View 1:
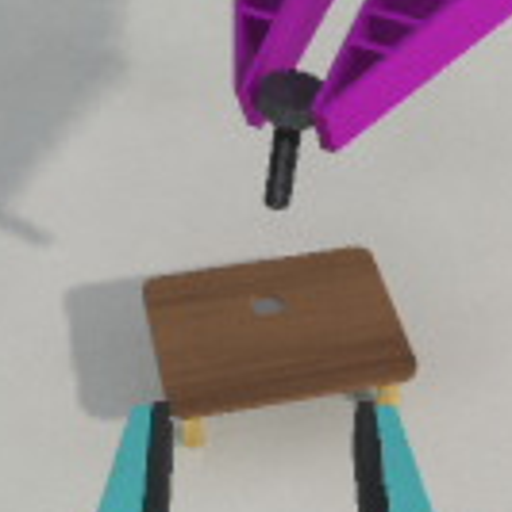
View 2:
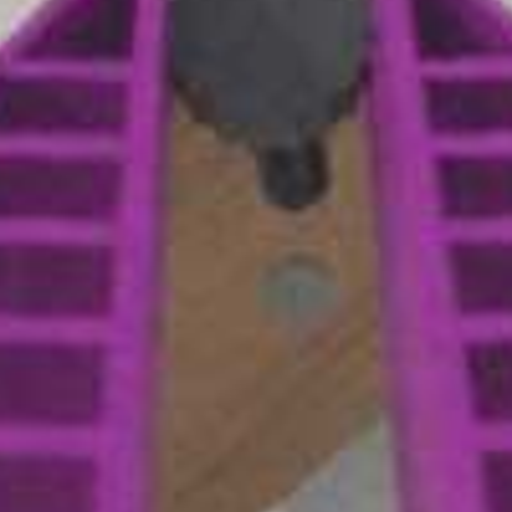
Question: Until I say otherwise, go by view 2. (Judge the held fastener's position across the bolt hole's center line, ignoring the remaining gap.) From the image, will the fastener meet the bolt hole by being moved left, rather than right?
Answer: No
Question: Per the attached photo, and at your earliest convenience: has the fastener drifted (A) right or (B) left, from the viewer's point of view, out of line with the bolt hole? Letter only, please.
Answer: B
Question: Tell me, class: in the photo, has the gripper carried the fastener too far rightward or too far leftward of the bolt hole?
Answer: It has carried it too far leftward.
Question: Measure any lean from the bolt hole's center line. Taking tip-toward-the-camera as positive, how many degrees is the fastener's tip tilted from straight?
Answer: -4 degrees
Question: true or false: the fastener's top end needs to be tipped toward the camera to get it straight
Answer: false
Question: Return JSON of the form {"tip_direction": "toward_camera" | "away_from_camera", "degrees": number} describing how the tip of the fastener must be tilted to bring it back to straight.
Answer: {"tip_direction": "toward_camera", "degrees": 4}
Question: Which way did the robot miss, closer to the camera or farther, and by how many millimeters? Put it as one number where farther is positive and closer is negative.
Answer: -1.8 mm
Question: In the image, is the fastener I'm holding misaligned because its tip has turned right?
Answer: Yes
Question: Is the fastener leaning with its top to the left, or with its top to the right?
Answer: Top to the left
